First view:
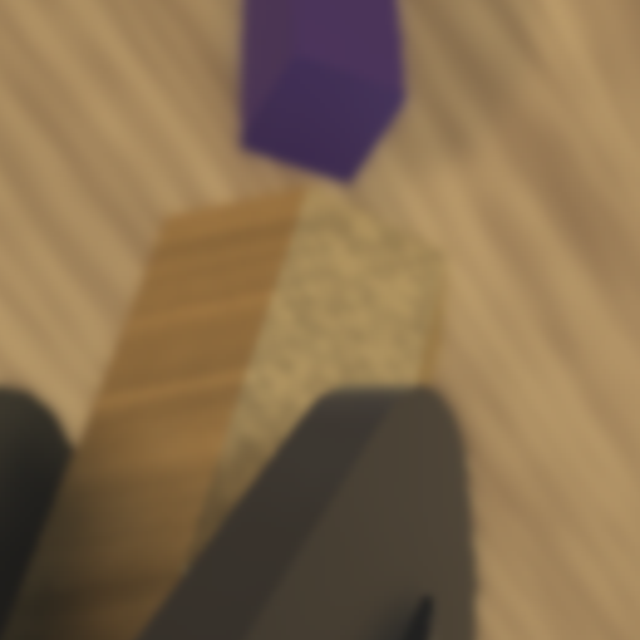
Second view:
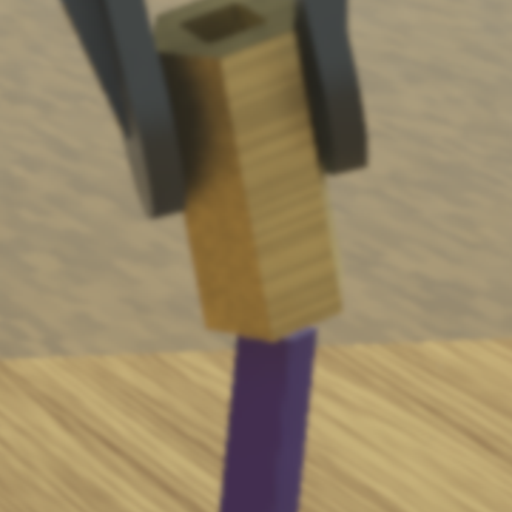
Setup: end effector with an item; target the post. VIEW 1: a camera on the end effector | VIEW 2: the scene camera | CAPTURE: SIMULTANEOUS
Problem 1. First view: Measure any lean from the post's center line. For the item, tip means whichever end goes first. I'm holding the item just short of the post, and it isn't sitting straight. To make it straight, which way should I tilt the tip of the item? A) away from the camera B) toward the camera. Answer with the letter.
A

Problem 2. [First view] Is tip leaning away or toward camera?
toward

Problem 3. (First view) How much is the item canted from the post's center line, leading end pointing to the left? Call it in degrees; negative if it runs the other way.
-15.2

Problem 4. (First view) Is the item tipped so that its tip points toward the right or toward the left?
Its tip points toward the right.

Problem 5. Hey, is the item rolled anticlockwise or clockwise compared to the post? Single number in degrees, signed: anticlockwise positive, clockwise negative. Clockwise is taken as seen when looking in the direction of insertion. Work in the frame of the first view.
-34.7

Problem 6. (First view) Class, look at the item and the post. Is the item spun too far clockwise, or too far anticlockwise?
clockwise

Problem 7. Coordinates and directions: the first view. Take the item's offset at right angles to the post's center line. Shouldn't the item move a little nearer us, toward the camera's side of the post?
Yes

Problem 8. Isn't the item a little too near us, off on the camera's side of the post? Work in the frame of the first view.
No

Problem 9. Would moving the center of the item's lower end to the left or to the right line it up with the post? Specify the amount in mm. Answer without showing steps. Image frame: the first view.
right, 0.9 mm

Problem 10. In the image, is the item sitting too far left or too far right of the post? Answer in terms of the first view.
Left

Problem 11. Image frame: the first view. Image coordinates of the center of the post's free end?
[323, 121]

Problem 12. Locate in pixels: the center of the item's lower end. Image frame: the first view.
[309, 277]

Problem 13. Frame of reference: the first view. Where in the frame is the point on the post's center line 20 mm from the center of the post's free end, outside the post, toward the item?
[332, 391]

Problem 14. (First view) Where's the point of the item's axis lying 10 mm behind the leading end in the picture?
[254, 450]

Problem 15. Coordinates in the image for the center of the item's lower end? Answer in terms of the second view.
[275, 302]

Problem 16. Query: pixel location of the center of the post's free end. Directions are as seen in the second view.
[277, 327]

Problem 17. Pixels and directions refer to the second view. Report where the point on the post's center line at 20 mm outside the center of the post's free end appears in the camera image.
[297, 133]

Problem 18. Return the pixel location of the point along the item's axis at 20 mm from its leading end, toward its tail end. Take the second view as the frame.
[241, 122]

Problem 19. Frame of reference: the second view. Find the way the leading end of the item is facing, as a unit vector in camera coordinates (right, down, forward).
[0.17, 0.92, 0.36]

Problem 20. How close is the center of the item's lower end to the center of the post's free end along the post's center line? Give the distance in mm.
4.3 mm

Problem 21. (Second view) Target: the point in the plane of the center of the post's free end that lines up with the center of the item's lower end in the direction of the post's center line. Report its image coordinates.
[271, 344]

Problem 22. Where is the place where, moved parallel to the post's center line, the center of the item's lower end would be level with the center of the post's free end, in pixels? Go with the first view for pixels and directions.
[308, 224]

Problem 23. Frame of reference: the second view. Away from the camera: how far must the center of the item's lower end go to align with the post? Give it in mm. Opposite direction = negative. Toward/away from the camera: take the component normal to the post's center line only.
6.5
